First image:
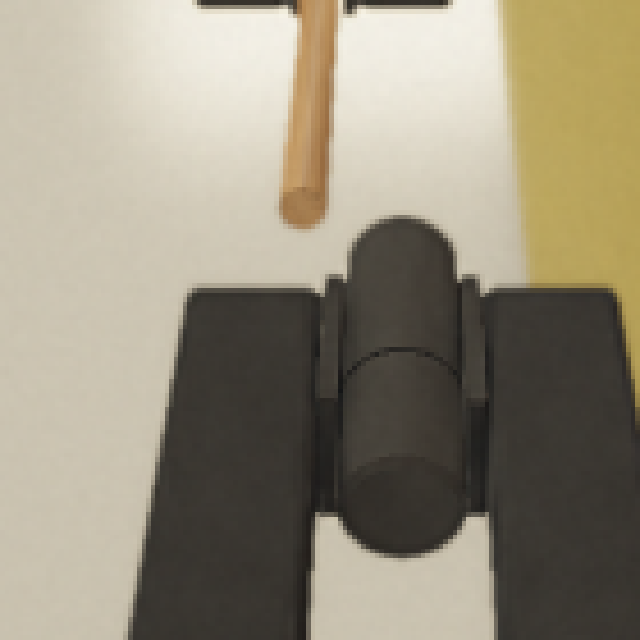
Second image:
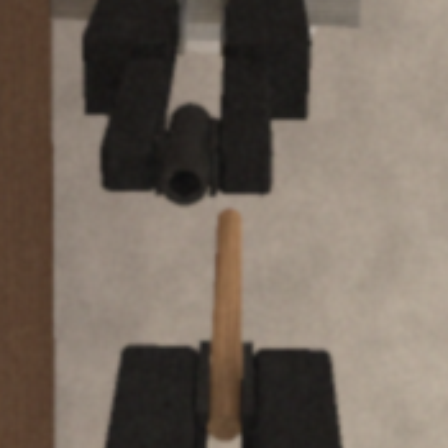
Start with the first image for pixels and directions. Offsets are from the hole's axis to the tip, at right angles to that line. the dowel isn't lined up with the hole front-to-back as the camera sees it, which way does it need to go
forward, toward the camera

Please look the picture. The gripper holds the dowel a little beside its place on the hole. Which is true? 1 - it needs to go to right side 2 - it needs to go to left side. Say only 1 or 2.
1

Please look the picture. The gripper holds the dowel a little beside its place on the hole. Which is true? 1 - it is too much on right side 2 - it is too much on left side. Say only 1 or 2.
2
